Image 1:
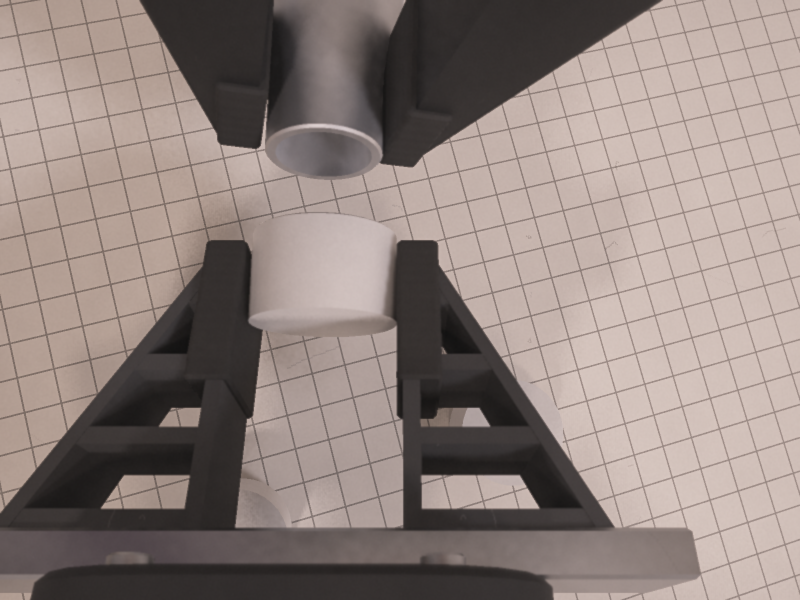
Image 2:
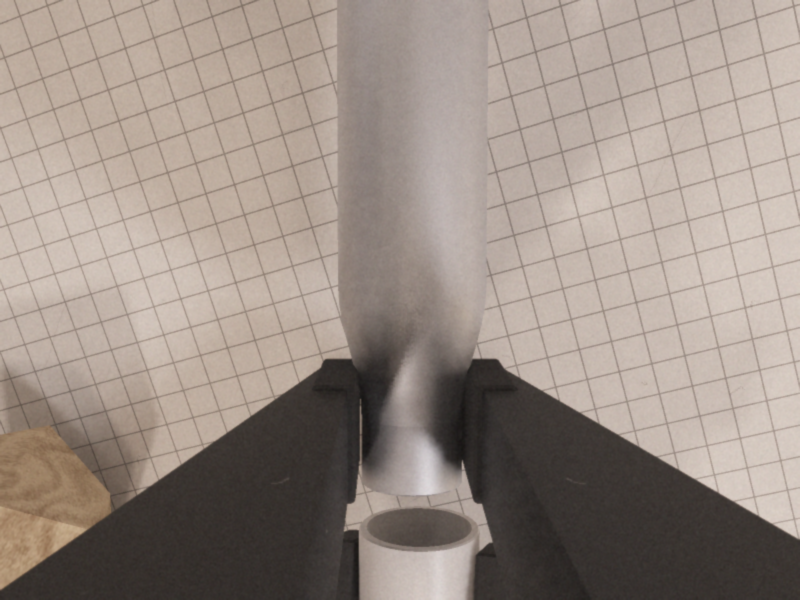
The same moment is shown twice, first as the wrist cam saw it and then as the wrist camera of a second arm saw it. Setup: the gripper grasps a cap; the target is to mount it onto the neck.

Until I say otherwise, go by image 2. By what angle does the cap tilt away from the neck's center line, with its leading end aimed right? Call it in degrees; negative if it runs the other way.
-0.2
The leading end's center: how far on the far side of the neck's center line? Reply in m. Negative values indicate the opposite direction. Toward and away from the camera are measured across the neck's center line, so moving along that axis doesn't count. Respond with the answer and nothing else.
0.007
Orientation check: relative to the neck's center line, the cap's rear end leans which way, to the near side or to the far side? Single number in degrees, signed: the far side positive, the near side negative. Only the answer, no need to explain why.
0.9
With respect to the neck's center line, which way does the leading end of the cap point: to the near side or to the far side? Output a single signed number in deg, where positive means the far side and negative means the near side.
-0.9
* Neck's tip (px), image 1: (324, 155)
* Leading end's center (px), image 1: (325, 237)
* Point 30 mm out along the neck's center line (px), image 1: (318, 340)
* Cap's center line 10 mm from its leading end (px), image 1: (324, 295)
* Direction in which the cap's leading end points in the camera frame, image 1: [0.00, -0.97, 0.24]
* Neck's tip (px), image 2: (411, 481)
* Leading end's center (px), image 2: (419, 526)
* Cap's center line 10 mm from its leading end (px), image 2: (419, 575)
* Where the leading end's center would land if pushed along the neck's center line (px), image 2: (419, 470)
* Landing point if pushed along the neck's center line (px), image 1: (327, 176)
